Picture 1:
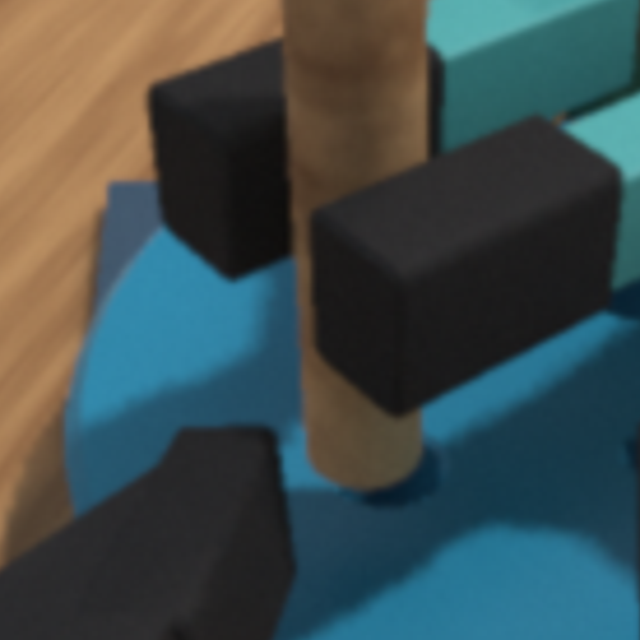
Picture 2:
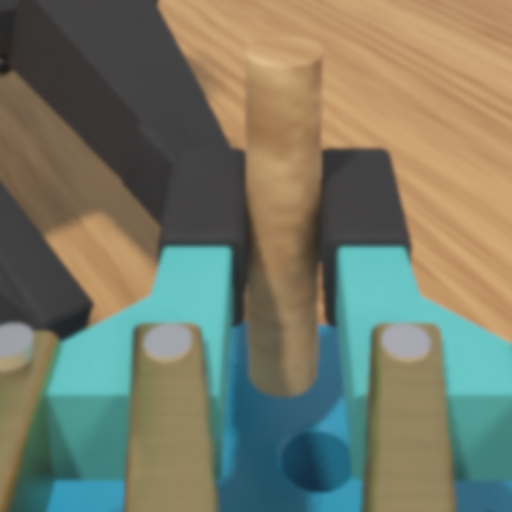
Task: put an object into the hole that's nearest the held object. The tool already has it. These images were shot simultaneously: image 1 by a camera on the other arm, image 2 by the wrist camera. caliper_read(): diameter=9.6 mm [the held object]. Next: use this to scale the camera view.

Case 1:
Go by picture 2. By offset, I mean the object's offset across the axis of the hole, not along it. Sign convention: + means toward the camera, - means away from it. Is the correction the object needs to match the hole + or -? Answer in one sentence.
The correction is +.
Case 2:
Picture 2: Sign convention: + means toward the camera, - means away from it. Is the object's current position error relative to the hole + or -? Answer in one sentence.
The error is -.
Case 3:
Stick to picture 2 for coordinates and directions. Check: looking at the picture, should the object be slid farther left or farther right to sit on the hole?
Farther right
